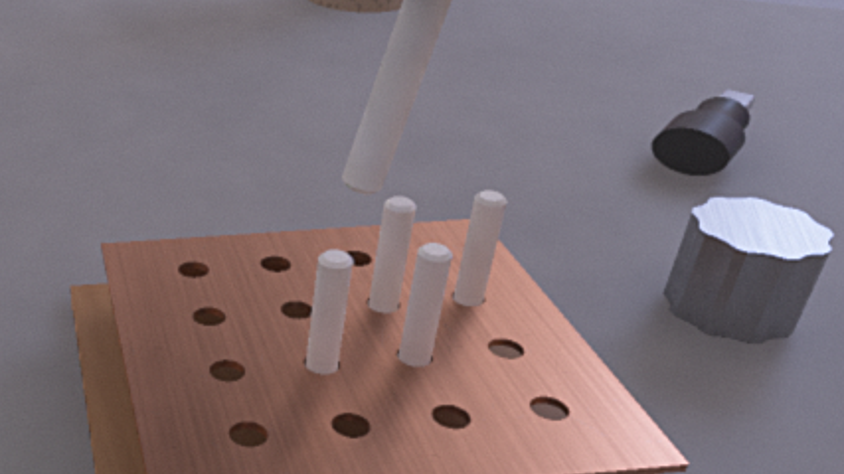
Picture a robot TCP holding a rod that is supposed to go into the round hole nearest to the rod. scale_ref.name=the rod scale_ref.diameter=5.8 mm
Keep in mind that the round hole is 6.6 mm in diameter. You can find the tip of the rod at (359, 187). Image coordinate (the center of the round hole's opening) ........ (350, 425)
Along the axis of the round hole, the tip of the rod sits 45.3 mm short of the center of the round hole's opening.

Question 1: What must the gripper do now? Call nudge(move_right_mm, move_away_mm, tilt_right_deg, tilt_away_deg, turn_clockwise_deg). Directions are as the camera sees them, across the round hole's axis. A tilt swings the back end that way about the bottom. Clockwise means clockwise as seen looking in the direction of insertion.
nudge(4.0, 2.2, -11, -6, 0)
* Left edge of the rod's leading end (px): (345, 183)
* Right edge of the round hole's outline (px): (370, 428)
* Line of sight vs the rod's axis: 69.8 degrees
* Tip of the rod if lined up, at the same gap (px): (389, 184)
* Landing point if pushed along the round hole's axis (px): (325, 429)
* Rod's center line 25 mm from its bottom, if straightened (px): (384, 12)
